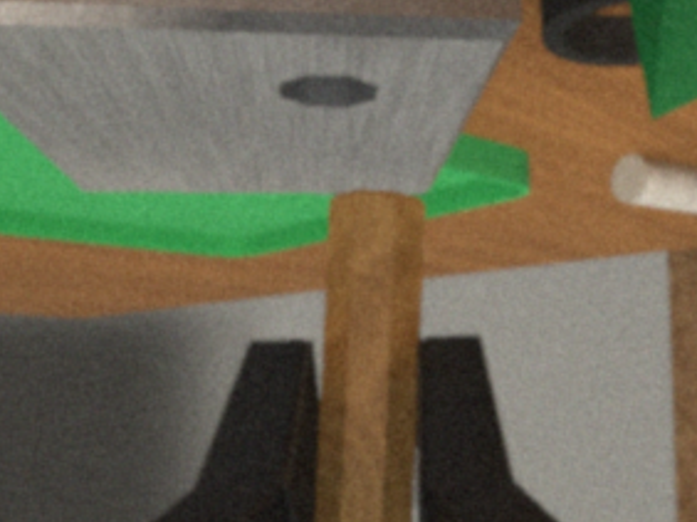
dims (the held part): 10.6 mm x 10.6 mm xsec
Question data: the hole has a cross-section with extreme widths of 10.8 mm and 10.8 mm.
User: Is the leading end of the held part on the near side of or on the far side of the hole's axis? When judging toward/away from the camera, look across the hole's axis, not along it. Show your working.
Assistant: Tip at (378, 199), hole at (328, 92)
Gap along the axis ≈ 11.7 mm
Pushed straight in, it lands at (376, 97)
Its miss has a component of 5.3 px to the far side
Scale that way ≈ 2.85 px/mm
Offset = 5.3 / 2.85 = 1.9 mm
Answer: Far side
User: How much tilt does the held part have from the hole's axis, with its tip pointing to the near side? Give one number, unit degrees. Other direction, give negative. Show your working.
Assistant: If it were straight, the held part would be seen about 78° from end-on
It's seen about 78° from end-on
Its tail end leans 78 - 78 = 0°
Answer: 0
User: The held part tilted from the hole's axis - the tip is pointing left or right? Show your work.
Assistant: Tip at (378, 199)
30 mm back along its center line: (367, 463)
If it were straight, that would be at (384, 463)
The difference has a component of 17.0 px left
At about 8.91 px/mm, that's 17.0 / 8.91 = 1.9 mm
Its tail end leans asin(1.9 / 30) = 4° that way, so its tip points right
Answer: Right
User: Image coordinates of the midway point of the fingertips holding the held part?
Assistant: (370, 401)
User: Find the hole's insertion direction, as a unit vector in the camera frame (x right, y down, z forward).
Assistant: [-0.02, -1.00, 0.04]
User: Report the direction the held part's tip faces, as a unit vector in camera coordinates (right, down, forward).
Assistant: [0.04, -1.00, 0.05]
